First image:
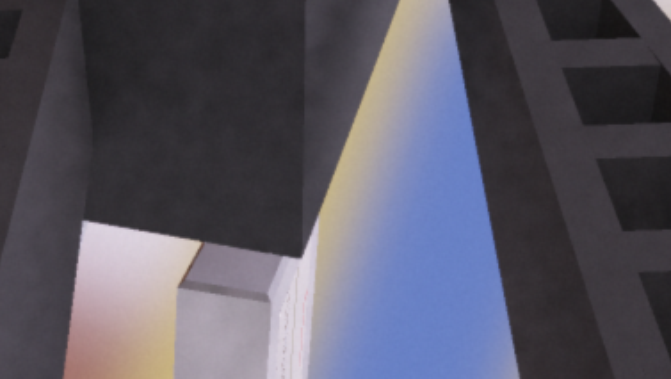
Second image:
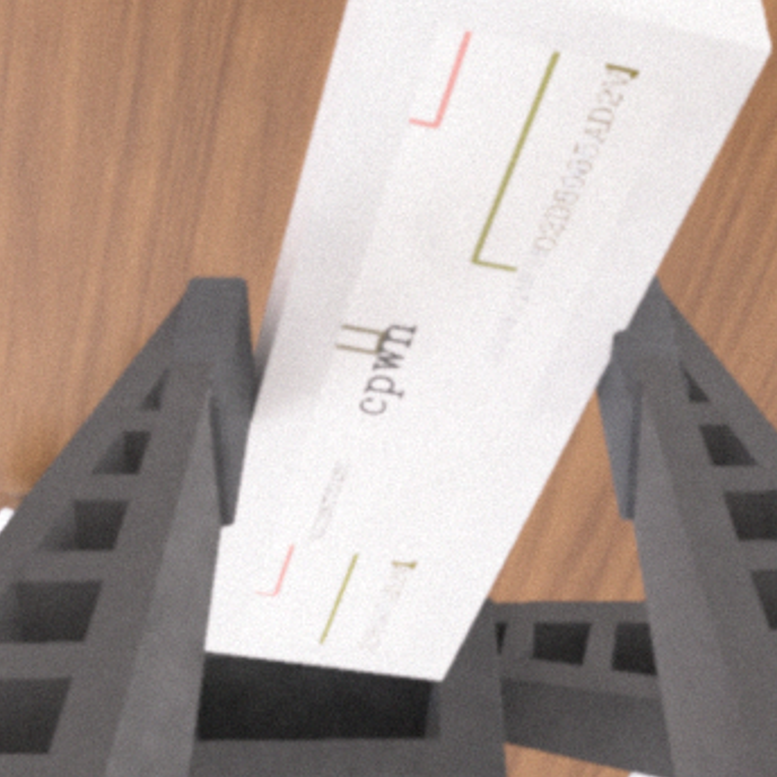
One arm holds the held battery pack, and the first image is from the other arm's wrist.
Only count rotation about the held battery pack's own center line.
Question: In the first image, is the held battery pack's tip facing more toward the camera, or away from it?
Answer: Toward
